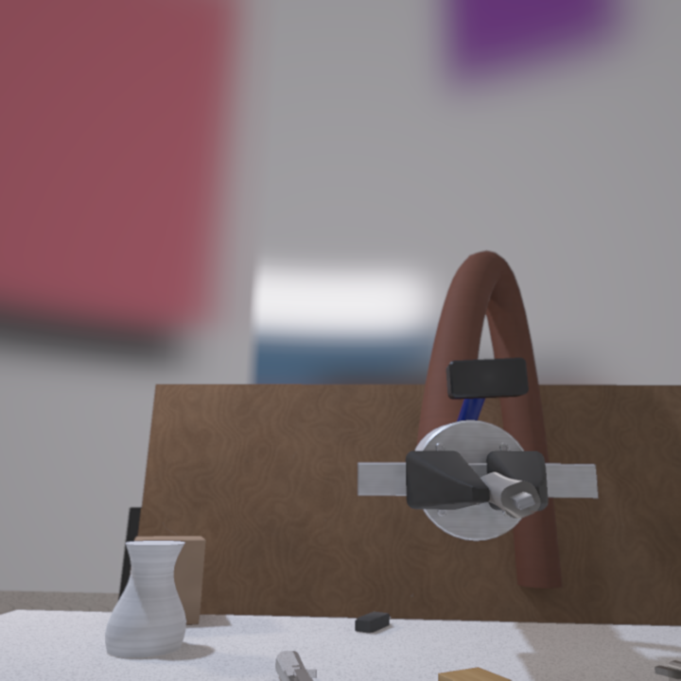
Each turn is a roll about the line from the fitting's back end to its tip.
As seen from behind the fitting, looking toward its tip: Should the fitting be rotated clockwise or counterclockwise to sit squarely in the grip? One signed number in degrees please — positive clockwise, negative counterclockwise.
-22
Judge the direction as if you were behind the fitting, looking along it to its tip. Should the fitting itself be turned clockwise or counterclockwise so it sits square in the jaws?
Counterclockwise
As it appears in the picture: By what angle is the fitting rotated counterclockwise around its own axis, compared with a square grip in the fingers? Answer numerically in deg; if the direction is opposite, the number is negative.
22
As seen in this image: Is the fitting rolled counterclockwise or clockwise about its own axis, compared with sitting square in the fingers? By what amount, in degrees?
Counterclockwise, 22 degrees
